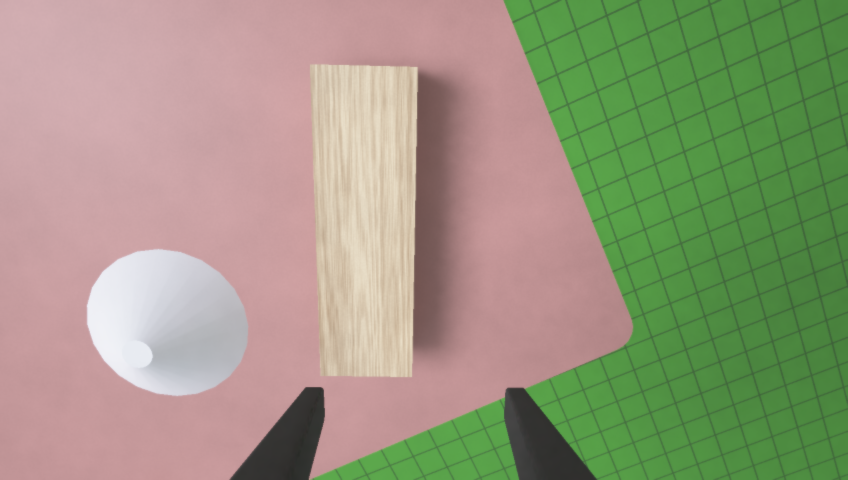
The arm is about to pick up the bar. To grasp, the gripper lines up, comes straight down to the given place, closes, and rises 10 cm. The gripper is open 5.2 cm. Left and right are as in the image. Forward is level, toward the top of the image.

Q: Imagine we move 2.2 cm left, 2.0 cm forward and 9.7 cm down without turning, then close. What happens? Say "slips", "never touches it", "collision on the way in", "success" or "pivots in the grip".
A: success

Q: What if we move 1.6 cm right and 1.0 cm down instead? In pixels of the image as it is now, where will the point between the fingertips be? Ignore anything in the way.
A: (467, 382)

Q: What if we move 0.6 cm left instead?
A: (394, 402)

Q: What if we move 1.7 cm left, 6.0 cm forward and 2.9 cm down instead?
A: (358, 180)

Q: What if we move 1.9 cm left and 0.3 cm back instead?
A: (347, 411)

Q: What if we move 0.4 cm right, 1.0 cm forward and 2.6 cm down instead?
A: (426, 332)

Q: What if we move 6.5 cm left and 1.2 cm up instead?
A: (170, 431)

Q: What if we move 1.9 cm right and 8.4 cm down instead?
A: (457, 294)

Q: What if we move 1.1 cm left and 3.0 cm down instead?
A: (382, 353)
